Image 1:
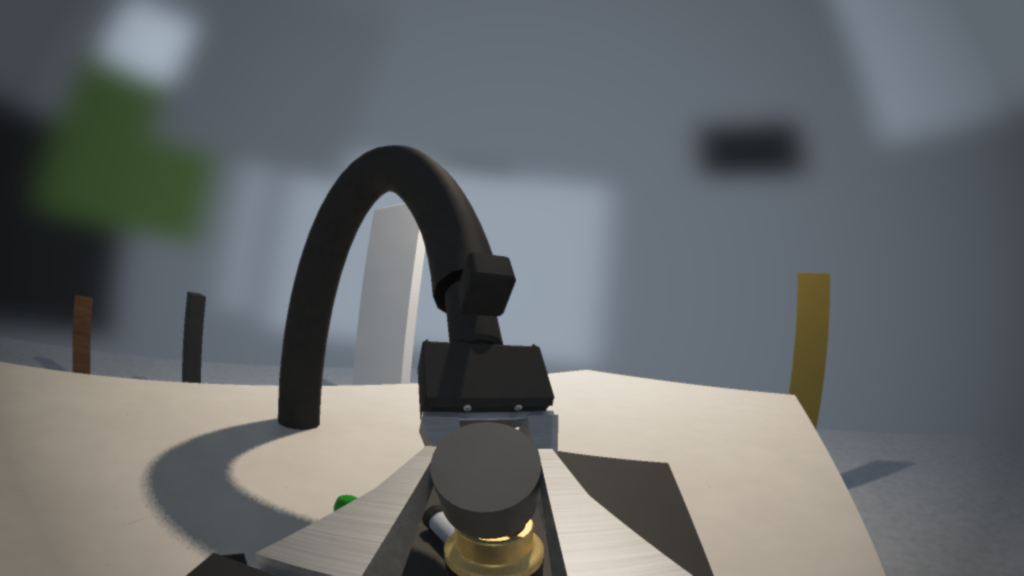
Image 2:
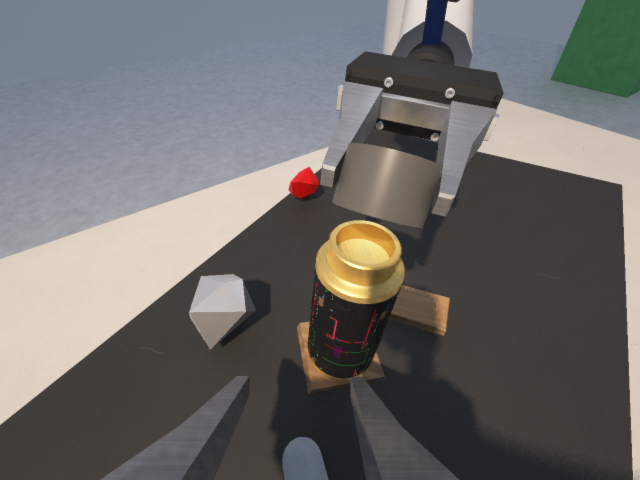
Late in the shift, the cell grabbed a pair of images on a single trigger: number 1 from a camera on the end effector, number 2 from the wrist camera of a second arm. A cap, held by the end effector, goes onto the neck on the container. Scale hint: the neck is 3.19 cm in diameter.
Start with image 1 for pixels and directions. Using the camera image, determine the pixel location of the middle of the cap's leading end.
x=489, y=496
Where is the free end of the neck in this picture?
x=493, y=522
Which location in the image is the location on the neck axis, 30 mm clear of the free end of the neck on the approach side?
x=493, y=458
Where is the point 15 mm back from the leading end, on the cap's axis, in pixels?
x=486, y=476
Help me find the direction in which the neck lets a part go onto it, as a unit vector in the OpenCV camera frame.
[-0.01, 1.00, -0.03]
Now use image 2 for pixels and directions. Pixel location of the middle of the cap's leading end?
x=376, y=215
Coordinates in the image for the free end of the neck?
x=365, y=242
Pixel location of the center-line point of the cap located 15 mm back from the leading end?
x=387, y=179
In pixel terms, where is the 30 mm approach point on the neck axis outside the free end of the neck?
x=379, y=182
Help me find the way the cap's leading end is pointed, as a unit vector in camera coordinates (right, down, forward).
[-0.26, 0.95, 0.18]
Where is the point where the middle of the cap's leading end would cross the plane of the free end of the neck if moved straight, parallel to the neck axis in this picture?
x=370, y=240
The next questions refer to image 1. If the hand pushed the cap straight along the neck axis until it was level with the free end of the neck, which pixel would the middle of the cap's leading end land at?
x=489, y=525
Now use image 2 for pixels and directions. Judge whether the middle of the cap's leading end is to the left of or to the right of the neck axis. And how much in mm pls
1.8 mm right
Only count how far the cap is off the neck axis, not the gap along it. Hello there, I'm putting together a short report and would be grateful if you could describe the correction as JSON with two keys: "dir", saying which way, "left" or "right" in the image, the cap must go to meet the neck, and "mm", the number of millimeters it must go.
{"dir": "left", "mm": 1.8}
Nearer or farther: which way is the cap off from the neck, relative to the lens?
Farther
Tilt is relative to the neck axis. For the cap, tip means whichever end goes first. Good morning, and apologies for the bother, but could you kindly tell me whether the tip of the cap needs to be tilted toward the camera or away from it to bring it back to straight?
Away
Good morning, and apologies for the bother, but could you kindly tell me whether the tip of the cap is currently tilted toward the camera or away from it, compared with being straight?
Toward
